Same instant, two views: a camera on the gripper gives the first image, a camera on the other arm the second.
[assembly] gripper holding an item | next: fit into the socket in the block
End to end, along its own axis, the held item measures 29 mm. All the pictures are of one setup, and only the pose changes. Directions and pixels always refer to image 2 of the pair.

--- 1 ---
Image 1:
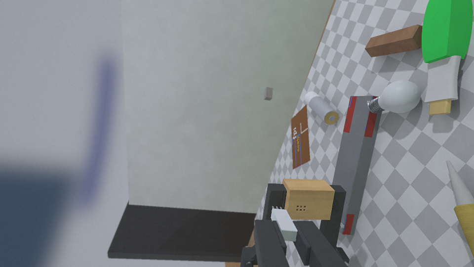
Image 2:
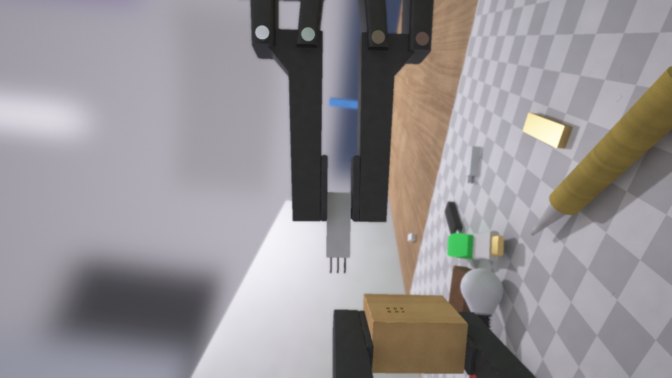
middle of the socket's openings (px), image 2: (395, 309)
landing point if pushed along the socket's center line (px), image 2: (336, 301)
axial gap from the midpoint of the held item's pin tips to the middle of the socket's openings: 11.2 mm

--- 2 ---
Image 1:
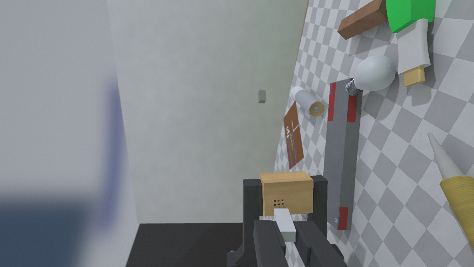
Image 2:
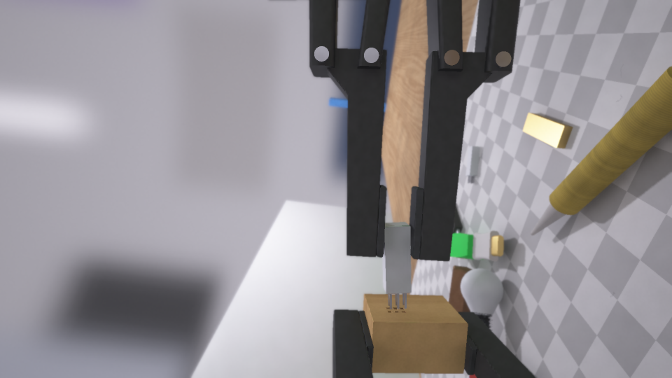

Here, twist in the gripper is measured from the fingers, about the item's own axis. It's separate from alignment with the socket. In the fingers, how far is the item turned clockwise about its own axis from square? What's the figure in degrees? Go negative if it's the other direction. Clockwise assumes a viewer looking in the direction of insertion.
-4.5
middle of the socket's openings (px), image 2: (395, 309)
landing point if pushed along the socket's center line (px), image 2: (397, 312)
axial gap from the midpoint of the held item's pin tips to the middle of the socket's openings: 2.3 mm

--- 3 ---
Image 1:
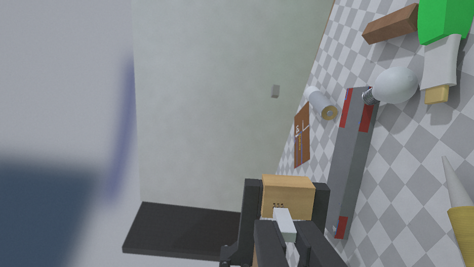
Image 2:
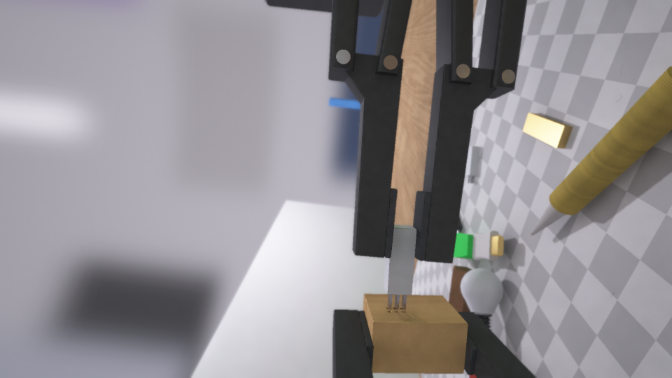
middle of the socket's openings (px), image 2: (395, 309)
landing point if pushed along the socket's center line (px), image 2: (396, 309)
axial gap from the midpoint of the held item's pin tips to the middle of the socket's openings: 0.8 mm

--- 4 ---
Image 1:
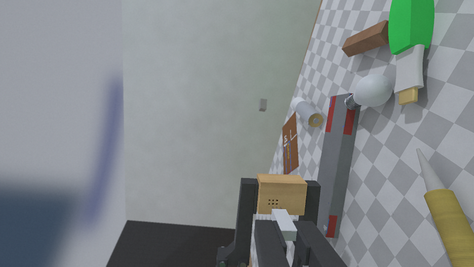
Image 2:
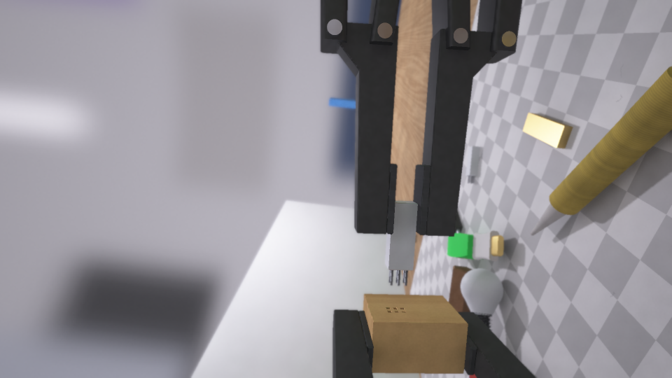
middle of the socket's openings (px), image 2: (395, 309)
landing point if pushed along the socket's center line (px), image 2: (395, 309)
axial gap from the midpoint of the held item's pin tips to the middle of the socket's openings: 9.6 mm

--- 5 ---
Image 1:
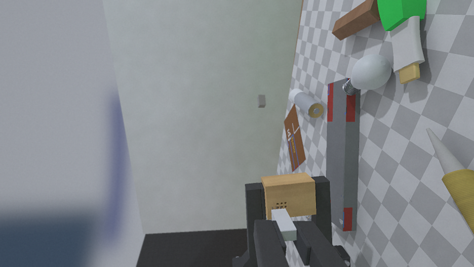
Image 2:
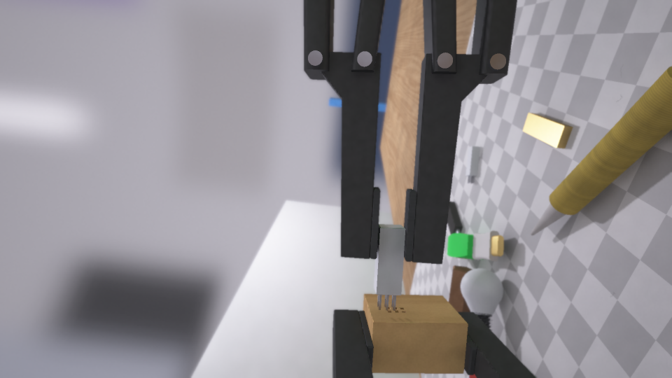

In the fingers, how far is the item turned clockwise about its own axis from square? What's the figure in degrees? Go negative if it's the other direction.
-7.2
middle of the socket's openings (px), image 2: (395, 309)
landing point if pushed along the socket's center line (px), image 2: (385, 311)
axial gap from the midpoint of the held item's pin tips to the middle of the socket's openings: 1.2 mm
